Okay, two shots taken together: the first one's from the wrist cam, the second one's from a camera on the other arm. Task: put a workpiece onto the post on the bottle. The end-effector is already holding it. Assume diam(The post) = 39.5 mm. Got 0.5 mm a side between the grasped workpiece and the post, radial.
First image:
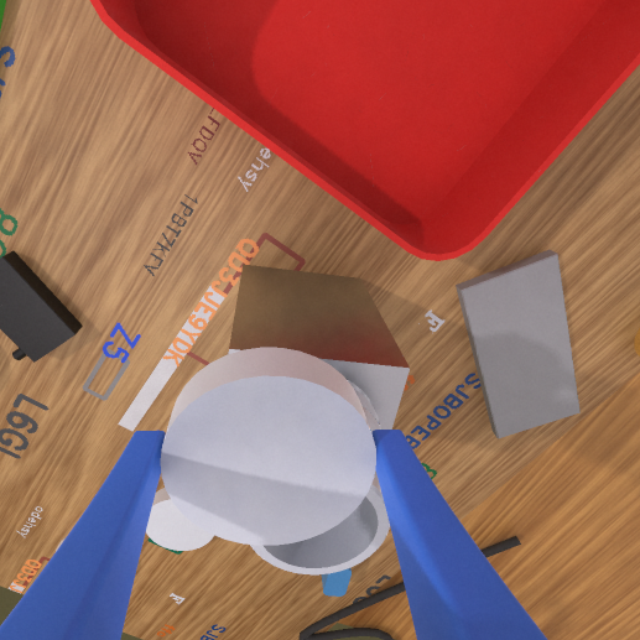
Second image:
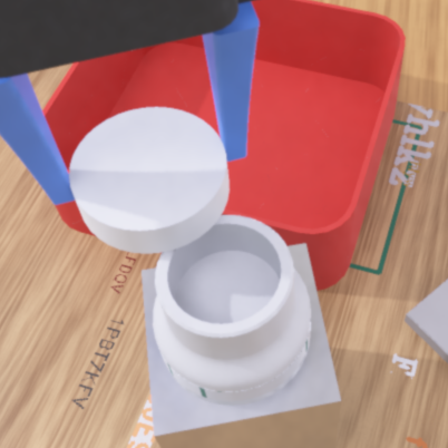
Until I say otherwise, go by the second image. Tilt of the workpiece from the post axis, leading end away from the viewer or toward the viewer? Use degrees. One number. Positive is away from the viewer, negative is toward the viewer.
-1
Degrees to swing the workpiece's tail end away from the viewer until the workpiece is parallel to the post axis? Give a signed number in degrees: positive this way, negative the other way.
-1
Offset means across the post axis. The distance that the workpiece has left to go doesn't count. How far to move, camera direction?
32.3 mm toward the camera.
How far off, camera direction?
32.3 mm too far from the camera.
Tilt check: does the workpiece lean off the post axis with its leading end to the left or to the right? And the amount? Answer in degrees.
Left, 1°
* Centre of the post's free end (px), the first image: (317, 527)
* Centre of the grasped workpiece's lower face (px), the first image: (268, 433)
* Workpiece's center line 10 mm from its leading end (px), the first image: (269, 461)
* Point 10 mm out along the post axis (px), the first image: (321, 559)
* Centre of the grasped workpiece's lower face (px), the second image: (155, 190)
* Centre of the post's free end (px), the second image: (224, 271)
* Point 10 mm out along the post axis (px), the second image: (221, 254)
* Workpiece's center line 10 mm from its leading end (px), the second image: (149, 170)
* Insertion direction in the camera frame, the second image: [0.00, 0.56, 0.83]
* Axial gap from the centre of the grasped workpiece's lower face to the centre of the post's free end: 1.7 mm
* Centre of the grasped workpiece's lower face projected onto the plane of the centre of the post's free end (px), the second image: (155, 193)
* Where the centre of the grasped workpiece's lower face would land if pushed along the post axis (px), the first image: (268, 429)
